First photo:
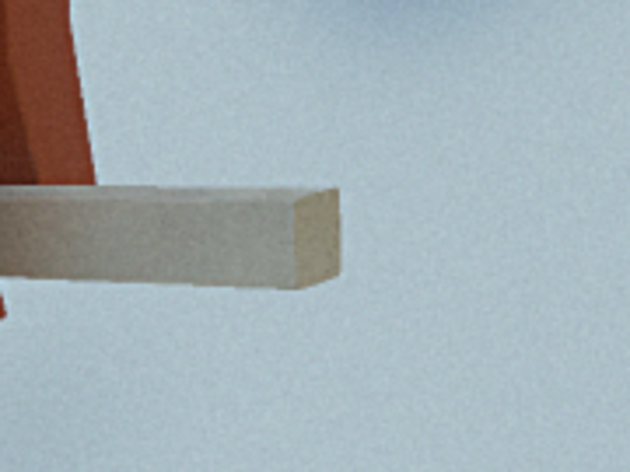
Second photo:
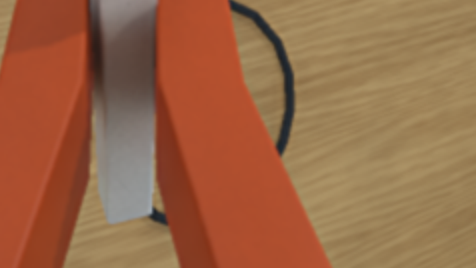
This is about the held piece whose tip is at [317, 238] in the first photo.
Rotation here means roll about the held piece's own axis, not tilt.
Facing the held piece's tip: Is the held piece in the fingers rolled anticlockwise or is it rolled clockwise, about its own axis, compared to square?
clockwise

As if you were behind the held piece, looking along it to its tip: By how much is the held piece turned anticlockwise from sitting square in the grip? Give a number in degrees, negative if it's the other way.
+15.7

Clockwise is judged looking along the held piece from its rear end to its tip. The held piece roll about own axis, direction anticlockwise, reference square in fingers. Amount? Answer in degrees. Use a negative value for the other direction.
+15.7

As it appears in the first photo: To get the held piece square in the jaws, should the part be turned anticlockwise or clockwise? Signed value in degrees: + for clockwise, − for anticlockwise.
-15.7

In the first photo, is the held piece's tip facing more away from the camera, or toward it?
toward
